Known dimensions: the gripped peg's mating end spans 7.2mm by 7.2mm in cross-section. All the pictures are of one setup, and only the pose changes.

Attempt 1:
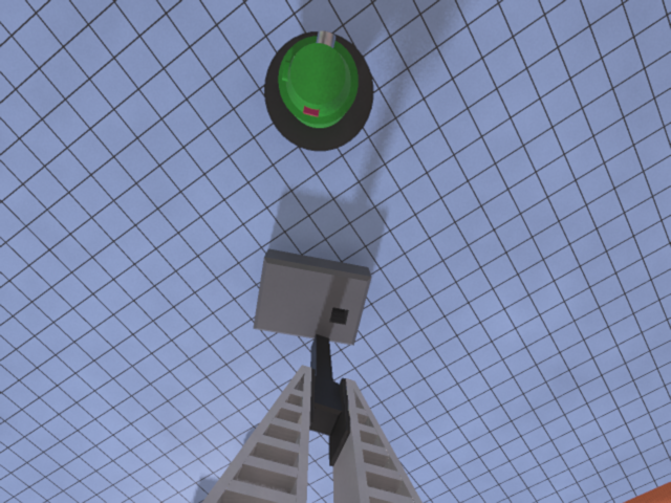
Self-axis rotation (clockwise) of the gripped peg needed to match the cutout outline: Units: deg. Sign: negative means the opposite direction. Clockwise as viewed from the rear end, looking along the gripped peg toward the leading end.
-9.1

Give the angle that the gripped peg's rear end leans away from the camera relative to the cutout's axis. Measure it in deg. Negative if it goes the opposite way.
-7.6

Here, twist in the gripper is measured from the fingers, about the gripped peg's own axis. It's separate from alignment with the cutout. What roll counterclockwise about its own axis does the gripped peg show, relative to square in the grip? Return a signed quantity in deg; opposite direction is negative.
-0.1
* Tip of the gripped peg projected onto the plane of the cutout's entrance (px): (320, 341)

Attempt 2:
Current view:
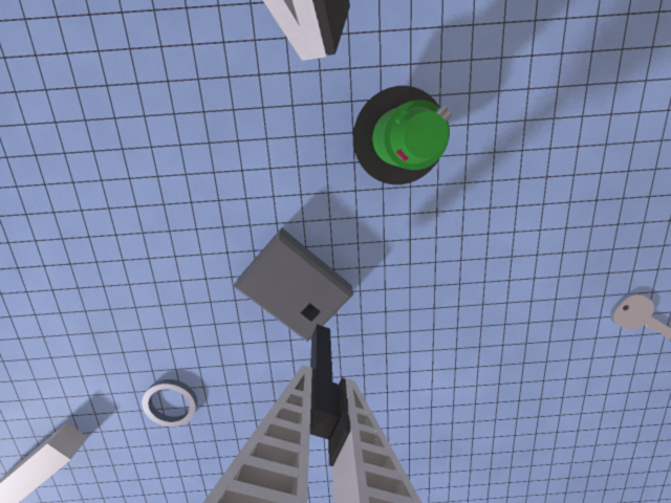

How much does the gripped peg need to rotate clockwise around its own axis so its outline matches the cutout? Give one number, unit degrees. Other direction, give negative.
20.1

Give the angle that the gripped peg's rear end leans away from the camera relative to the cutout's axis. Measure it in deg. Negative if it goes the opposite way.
0.0

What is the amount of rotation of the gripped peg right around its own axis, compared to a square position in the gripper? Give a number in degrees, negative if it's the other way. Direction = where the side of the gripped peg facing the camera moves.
0.8
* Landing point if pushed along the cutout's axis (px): (321, 315)
